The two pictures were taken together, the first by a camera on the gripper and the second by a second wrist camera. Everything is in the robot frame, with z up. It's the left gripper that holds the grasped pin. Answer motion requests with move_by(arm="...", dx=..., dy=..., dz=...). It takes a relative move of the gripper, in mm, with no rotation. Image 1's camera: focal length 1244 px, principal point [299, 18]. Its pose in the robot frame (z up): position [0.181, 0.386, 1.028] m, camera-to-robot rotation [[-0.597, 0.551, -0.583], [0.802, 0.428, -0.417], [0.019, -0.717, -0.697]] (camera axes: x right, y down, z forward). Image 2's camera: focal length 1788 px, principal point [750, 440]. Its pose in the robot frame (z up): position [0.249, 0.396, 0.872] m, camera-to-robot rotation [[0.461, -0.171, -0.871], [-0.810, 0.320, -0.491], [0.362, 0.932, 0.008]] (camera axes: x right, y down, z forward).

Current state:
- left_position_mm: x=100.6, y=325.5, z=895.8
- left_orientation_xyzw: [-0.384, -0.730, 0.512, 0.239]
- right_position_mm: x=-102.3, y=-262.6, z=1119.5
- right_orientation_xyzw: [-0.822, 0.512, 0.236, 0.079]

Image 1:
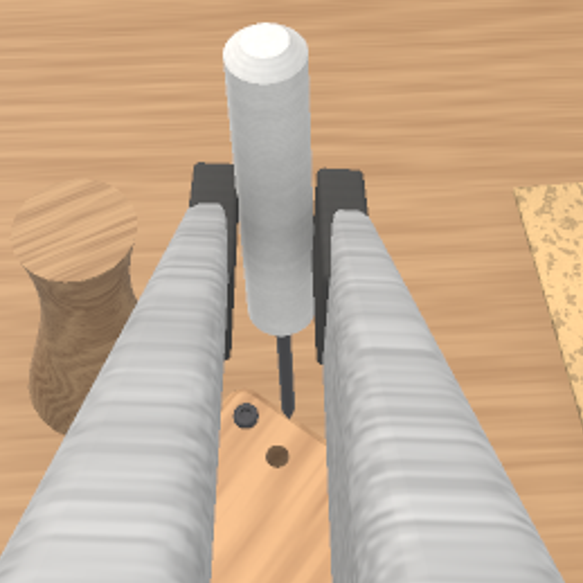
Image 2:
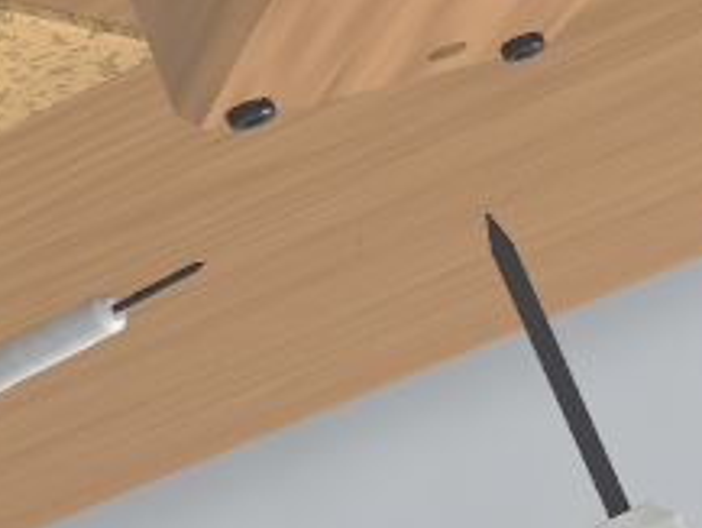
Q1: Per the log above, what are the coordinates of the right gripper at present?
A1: x=-102.3, y=-262.6, z=1119.5
